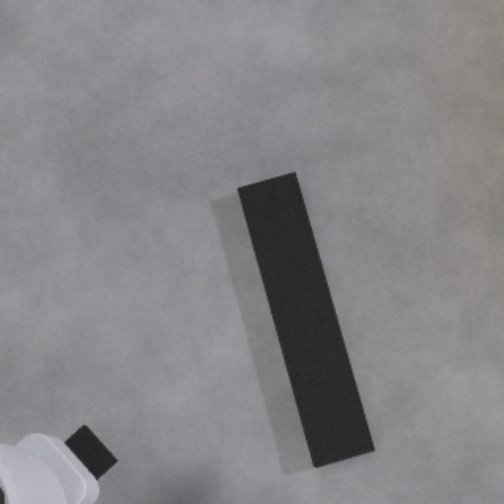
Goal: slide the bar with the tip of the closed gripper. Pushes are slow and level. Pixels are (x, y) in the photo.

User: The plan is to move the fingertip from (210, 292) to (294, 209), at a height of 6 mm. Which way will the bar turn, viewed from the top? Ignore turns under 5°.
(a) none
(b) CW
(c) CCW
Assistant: b
